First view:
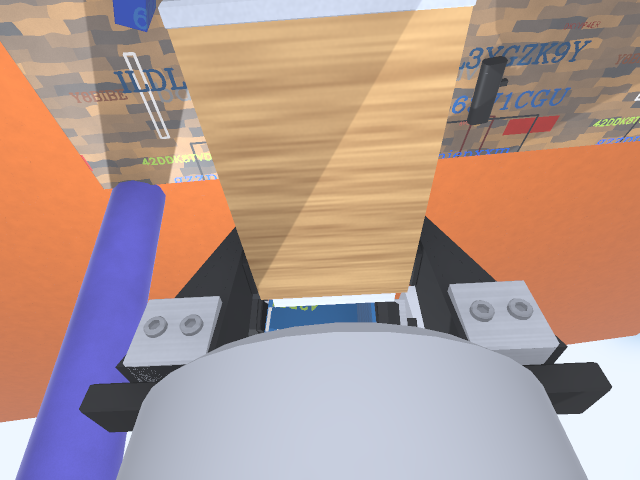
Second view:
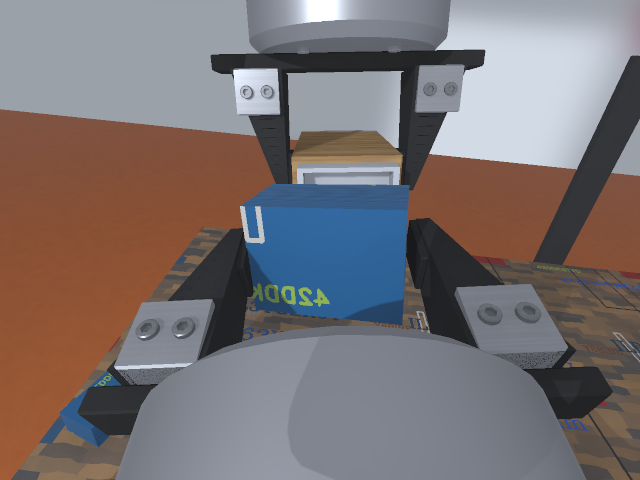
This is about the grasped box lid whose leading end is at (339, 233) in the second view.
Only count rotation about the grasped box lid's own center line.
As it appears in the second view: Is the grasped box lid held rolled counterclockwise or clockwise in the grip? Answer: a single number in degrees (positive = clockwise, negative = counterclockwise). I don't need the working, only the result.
0

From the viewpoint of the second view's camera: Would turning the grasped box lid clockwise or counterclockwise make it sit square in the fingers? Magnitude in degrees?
0 deg

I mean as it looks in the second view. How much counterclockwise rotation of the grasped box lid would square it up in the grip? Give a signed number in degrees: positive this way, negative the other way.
0
